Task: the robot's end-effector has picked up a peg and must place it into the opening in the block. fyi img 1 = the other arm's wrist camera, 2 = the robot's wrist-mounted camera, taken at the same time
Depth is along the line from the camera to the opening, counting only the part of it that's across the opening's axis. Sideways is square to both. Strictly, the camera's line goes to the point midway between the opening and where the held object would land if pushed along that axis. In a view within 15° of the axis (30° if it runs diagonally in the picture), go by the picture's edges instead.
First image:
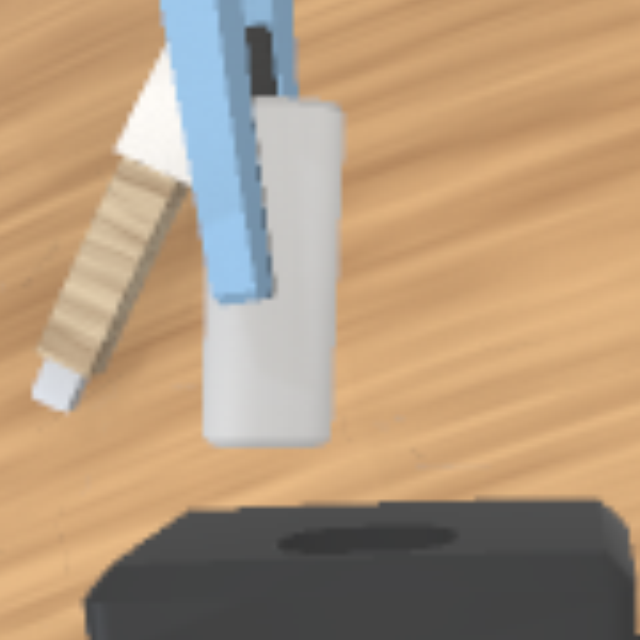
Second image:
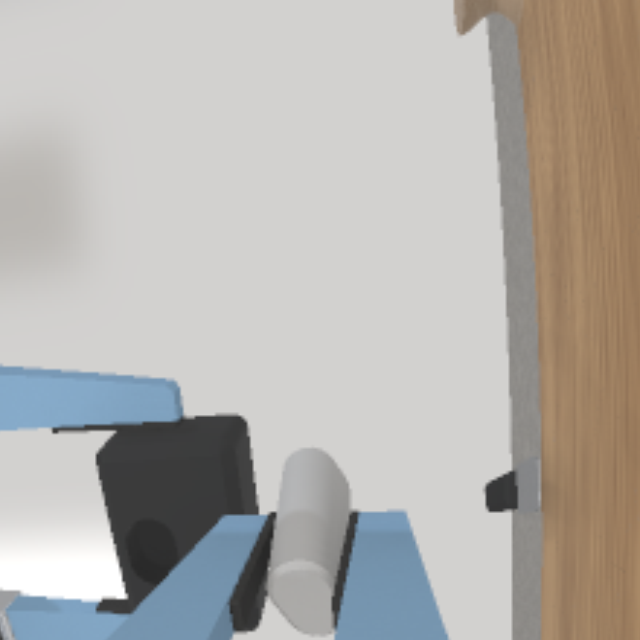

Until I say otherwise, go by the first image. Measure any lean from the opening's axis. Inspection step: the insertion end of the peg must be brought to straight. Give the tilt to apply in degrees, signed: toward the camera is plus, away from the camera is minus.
-1.6°
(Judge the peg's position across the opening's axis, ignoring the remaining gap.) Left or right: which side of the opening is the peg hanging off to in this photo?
left
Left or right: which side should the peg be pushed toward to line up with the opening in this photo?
right
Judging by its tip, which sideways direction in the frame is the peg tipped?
Left
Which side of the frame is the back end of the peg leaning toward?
Right
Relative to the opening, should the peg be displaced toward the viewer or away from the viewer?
Toward the viewer
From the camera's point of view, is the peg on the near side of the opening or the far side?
The far side.
